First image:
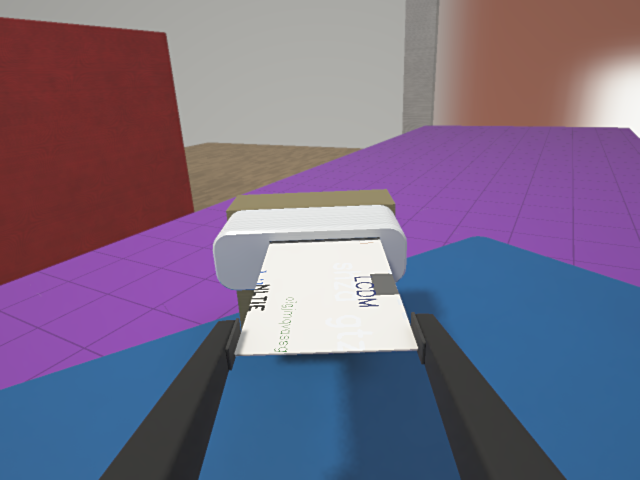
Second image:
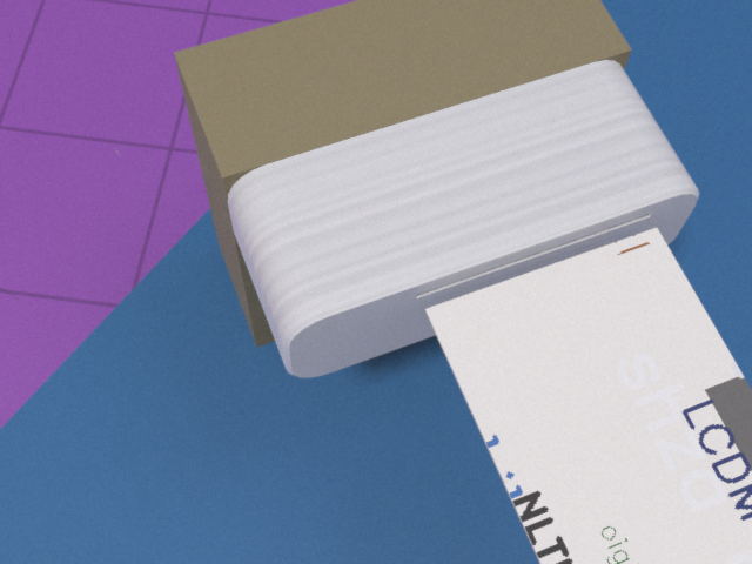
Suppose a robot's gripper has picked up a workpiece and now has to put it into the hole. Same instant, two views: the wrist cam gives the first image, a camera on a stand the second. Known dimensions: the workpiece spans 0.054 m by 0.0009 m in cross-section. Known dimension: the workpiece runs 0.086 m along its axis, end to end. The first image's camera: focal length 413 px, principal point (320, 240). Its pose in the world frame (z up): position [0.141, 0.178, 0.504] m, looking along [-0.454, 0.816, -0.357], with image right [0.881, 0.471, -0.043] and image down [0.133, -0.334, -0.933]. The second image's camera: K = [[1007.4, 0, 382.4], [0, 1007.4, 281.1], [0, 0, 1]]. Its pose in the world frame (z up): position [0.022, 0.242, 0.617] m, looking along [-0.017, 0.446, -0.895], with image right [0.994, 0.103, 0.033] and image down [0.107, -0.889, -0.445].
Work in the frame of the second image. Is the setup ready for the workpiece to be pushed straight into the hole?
Yes. It's lined up and straight, so push it straight in.
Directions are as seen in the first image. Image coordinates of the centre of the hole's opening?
(324, 240)
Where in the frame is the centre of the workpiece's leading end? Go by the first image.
(324, 243)
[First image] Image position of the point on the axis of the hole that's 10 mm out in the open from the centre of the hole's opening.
(324, 248)
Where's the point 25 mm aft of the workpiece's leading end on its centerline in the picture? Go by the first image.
(324, 264)
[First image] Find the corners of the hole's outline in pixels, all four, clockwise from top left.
(271, 241), (377, 237), (377, 239), (271, 243)
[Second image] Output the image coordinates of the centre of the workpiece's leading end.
(543, 267)
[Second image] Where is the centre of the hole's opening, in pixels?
(536, 254)
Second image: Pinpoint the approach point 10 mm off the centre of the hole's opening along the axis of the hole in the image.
(557, 294)
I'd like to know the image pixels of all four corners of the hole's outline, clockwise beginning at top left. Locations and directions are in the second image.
(422, 293), (646, 214), (645, 218), (422, 296)
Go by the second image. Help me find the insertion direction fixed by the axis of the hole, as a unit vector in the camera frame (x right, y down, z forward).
[-0.37, -0.84, 0.40]
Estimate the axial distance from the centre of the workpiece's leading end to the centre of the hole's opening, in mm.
3.2
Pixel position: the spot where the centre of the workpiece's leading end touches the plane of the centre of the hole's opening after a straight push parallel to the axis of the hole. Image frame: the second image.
(536, 254)
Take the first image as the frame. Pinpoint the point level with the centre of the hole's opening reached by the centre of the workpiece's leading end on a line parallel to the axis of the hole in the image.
(324, 240)
